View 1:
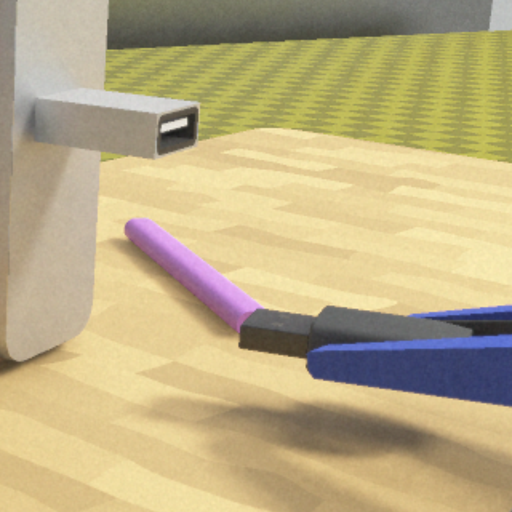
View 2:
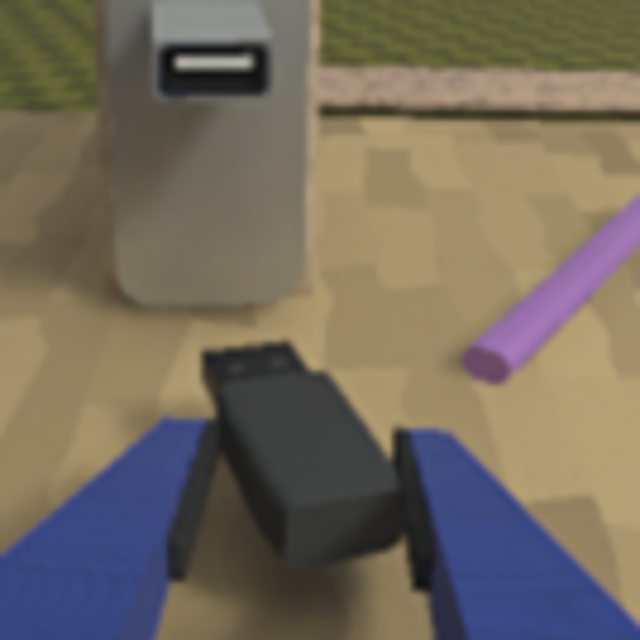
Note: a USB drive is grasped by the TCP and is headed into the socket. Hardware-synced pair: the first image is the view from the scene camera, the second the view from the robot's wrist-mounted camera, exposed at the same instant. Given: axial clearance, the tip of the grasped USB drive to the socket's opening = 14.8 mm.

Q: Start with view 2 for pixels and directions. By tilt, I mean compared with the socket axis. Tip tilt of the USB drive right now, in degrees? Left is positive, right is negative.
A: +12°

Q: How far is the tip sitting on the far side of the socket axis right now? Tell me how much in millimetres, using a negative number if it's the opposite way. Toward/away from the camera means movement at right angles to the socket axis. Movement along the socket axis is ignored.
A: 34.2
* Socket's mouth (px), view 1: [177, 130]
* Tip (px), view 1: [247, 327]
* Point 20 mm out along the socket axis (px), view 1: [284, 145]
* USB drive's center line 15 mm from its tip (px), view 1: [333, 340]
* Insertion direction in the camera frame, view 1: [-0.78, -0.20, 0.60]
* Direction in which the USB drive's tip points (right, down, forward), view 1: [-0.89, -0.14, 0.44]
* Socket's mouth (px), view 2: [213, 70]
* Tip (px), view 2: [244, 359]
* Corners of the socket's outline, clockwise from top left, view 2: [165, 53], [260, 51], [260, 87], [166, 89]
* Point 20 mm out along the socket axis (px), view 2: [222, 116]
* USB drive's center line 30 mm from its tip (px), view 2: [323, 493]
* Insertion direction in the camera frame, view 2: [-0.09, -0.30, 0.95]
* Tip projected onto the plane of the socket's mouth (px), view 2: [236, 306]
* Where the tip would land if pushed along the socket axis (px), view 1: [173, 311]

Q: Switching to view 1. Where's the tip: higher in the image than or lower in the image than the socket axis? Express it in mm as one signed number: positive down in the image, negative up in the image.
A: 32.0

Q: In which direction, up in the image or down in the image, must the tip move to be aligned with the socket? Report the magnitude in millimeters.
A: Up, 32.0 mm
